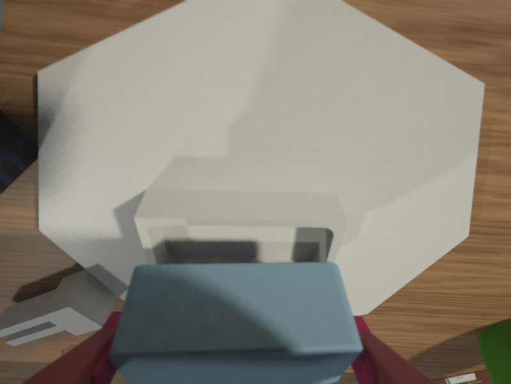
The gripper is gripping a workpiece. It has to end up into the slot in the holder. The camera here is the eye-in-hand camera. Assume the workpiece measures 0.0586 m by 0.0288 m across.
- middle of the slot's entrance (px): [241, 257]
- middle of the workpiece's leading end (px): [238, 287]
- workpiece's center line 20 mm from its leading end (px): [238, 357]
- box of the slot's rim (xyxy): [145, 224, 336, 283]
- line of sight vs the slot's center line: 51 degrees
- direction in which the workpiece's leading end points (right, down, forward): [-0.05, -0.68, 0.73]
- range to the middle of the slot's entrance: 10.6 cm
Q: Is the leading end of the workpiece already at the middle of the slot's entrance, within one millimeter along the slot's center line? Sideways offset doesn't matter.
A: no
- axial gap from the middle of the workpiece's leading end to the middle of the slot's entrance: 12.8 mm
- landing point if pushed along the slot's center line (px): [239, 255]
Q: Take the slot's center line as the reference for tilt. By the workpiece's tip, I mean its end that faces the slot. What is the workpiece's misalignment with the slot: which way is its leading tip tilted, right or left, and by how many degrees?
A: Left, 3 degrees
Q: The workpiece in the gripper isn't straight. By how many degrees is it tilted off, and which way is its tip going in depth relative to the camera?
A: 4°, tip toward the camera
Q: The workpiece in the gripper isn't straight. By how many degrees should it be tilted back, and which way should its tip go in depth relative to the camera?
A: 4°, tip away from the camera
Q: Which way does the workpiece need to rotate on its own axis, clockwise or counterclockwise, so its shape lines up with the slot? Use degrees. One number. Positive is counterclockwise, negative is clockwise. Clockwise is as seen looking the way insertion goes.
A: 1
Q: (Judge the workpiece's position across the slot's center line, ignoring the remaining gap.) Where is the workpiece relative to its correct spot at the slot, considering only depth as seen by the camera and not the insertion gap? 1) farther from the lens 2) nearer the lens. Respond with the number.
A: 2
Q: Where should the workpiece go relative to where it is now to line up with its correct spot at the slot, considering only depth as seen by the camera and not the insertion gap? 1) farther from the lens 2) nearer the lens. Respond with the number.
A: 1
